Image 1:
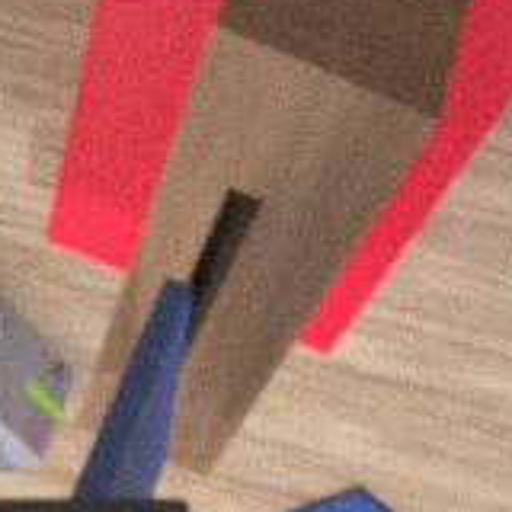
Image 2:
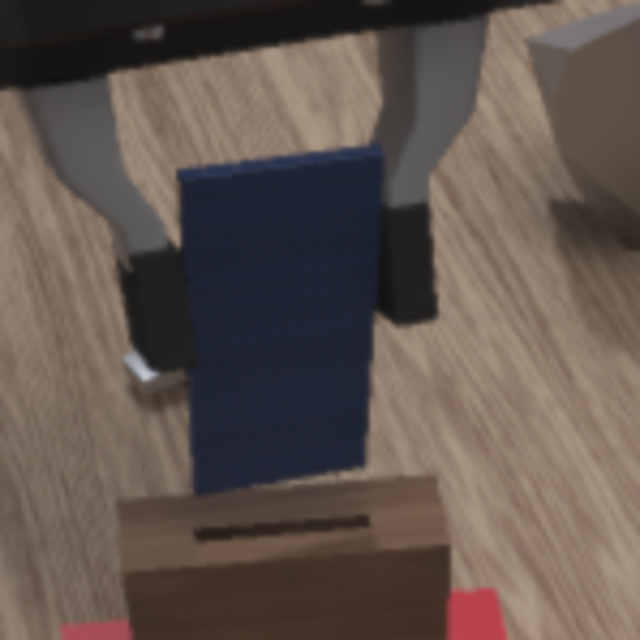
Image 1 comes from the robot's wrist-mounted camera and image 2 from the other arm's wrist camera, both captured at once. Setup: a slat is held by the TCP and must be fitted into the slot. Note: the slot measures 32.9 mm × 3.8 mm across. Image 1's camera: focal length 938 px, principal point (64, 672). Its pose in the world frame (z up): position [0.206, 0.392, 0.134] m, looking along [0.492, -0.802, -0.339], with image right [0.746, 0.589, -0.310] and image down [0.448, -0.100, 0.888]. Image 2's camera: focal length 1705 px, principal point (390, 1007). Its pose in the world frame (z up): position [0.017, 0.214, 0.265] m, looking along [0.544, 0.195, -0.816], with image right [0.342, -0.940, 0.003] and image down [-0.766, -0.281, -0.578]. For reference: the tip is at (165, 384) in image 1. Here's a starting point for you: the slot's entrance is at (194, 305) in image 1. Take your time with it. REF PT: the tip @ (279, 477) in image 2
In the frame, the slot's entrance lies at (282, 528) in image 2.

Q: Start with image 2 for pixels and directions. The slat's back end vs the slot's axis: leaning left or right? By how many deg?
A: right, 3°
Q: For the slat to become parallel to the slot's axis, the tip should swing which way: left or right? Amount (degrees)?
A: right, 3°
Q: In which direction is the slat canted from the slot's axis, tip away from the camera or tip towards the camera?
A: away
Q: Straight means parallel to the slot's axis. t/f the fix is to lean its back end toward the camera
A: false
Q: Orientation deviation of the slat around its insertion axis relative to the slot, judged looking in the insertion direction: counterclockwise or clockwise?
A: counterclockwise
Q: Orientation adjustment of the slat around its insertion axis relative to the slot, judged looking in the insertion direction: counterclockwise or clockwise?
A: clockwise
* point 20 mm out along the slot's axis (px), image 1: (144, 447)
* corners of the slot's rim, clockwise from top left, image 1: (228, 186), (264, 200), (168, 395), (142, 384)
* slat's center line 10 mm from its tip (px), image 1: (134, 458)
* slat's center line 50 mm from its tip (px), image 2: (281, 220)
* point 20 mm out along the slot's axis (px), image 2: (277, 436)
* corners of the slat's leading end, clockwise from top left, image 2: (191, 487), (361, 458), (366, 468), (195, 498)
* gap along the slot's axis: 11.4 mm
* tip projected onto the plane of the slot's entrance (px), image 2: (282, 529)
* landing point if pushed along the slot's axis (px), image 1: (192, 305)
